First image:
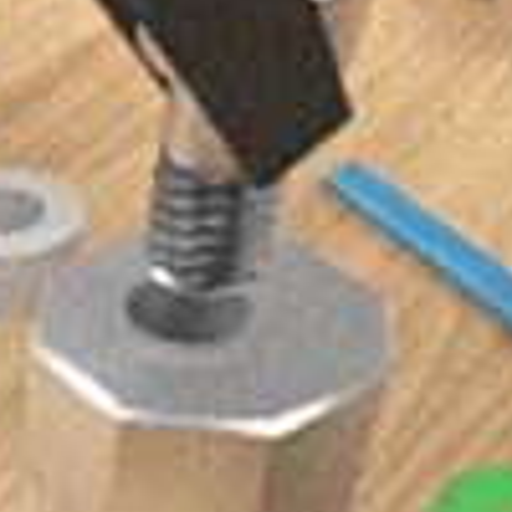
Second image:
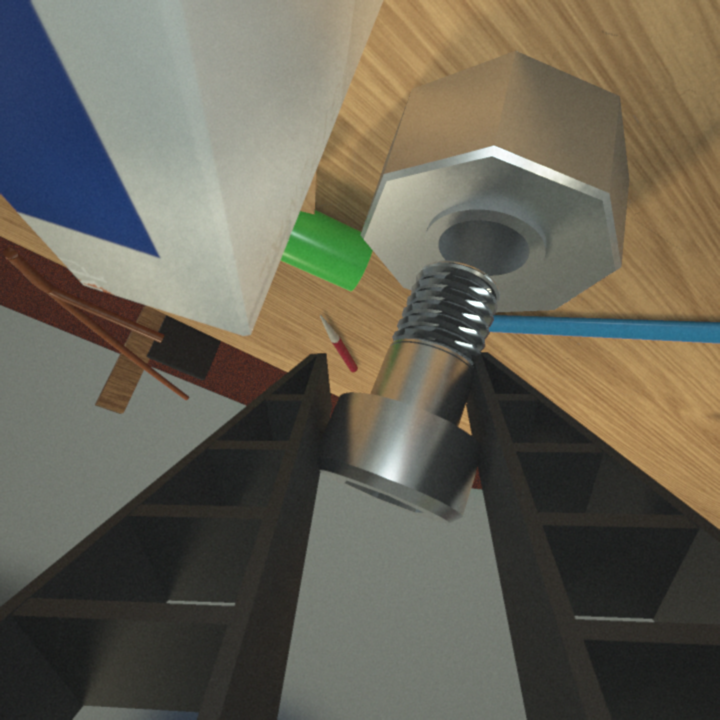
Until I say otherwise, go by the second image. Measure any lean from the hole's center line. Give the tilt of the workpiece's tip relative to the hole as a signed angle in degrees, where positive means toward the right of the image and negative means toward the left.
+6°
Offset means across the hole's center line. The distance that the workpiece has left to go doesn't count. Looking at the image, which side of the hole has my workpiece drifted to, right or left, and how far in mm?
Left, 3.5 mm
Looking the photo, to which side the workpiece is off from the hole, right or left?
Left
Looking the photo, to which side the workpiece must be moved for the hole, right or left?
Right
